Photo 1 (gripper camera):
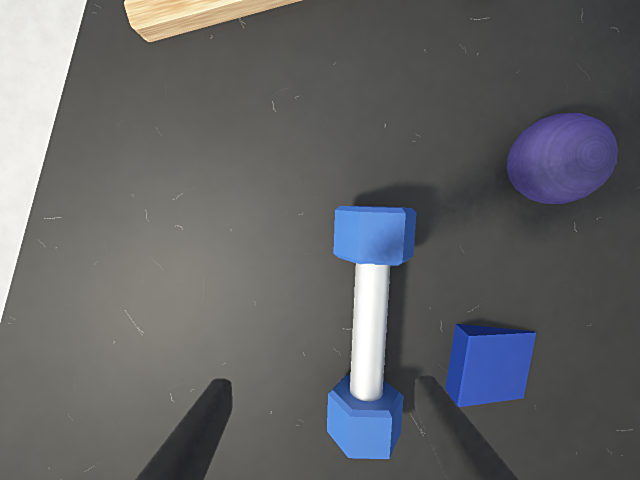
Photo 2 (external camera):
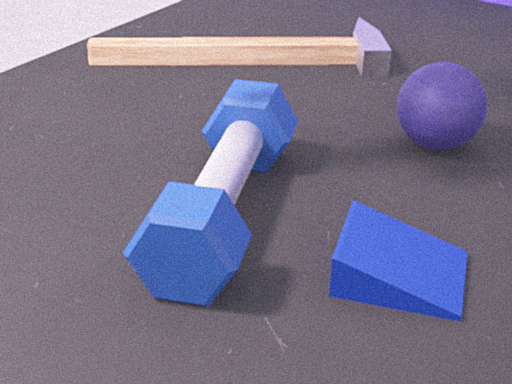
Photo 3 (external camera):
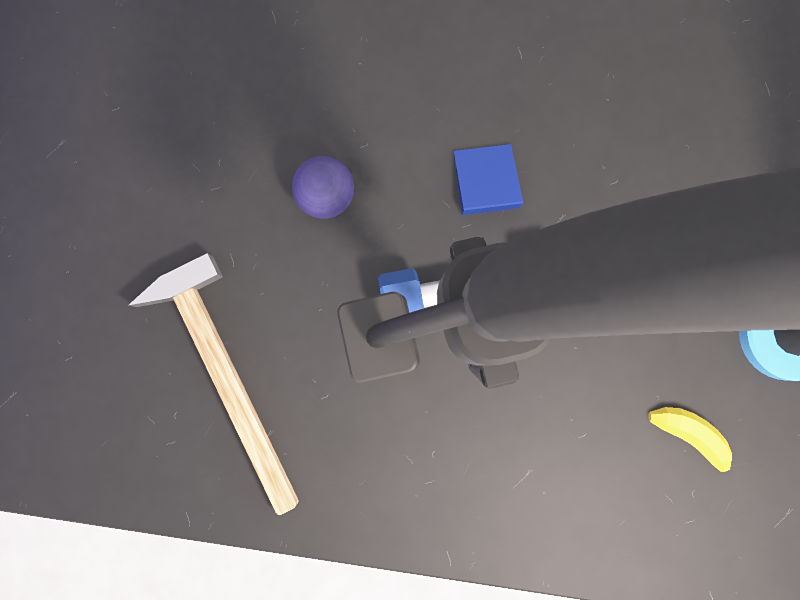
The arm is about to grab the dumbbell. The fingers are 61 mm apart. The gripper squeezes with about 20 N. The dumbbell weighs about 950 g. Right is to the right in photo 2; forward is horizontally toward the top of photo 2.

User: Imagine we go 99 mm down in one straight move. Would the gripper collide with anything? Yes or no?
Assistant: No
